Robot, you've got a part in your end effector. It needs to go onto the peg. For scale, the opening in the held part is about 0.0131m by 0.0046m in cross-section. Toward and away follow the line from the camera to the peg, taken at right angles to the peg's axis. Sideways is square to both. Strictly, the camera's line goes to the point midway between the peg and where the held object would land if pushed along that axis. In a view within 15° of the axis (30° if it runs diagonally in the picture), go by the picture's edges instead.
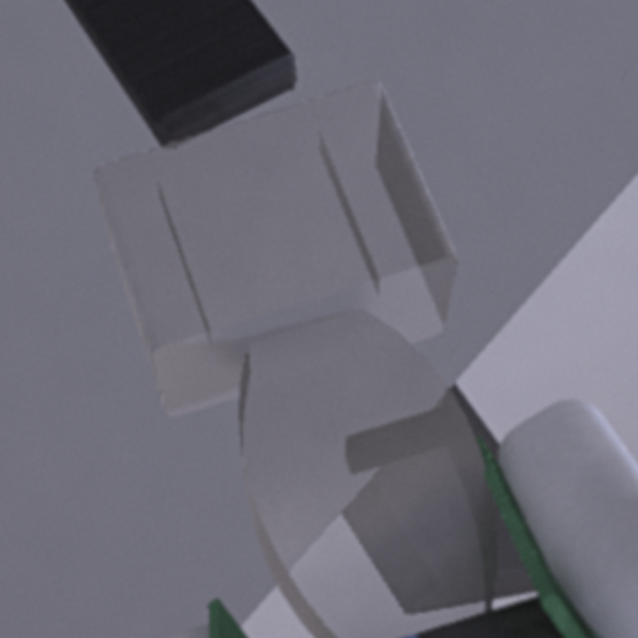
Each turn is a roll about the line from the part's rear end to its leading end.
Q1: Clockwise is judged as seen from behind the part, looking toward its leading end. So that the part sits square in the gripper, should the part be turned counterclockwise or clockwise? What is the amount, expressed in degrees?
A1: Counterclockwise, 19°
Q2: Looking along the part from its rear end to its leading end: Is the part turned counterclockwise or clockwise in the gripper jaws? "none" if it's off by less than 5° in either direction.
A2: Clockwise
